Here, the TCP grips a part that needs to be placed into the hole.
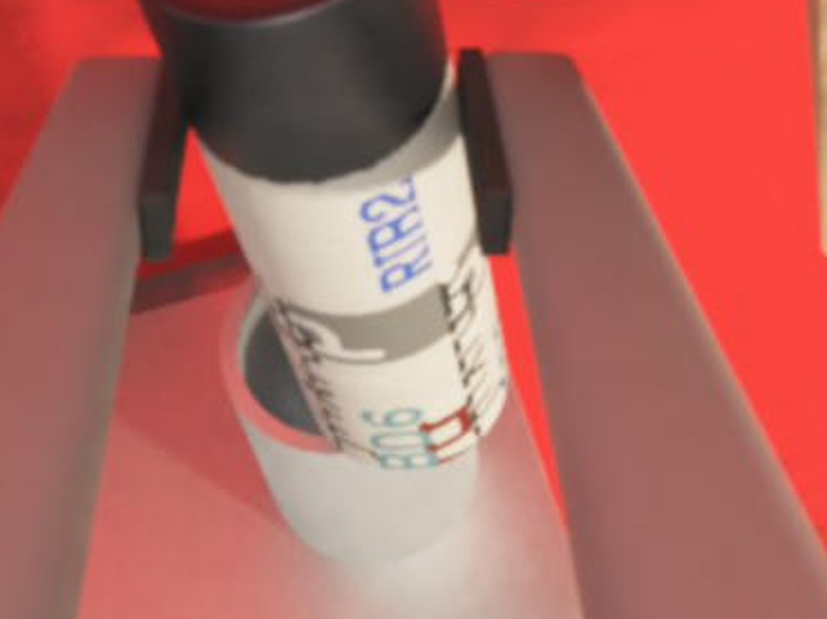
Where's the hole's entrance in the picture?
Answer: (339, 339)

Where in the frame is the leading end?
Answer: (407, 378)

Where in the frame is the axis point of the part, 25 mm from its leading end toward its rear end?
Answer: (366, 241)

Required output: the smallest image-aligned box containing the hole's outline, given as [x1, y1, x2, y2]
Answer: [237, 248, 442, 436]

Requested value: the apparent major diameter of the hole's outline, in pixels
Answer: 208

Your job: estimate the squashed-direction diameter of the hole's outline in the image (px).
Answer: 186

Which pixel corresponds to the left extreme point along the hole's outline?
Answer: (238, 363)

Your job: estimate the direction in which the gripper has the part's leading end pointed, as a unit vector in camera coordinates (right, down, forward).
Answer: [0.16, 0.55, 0.82]

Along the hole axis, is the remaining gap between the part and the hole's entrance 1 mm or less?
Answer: no

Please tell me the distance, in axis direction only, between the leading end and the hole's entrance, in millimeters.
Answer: 5

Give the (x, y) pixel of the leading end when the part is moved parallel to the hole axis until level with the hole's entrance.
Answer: (411, 399)

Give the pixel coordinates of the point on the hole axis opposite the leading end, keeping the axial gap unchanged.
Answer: (333, 317)

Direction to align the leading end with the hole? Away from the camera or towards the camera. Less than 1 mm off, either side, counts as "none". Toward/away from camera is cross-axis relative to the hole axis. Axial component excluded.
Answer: away

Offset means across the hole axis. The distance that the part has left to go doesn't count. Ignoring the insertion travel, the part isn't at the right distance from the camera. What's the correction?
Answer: Move it farther from the camera.

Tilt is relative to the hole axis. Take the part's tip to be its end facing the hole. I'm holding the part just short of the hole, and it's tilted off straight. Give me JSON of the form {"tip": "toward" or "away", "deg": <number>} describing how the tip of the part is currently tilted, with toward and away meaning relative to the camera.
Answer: {"tip": "toward", "deg": 2.2}

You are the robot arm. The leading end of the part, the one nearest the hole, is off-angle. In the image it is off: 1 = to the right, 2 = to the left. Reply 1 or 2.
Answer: 1

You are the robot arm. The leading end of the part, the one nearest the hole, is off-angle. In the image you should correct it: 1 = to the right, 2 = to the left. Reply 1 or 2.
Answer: 2

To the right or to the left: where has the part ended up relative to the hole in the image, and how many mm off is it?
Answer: To the right, 5 mm

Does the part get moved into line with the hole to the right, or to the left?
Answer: left
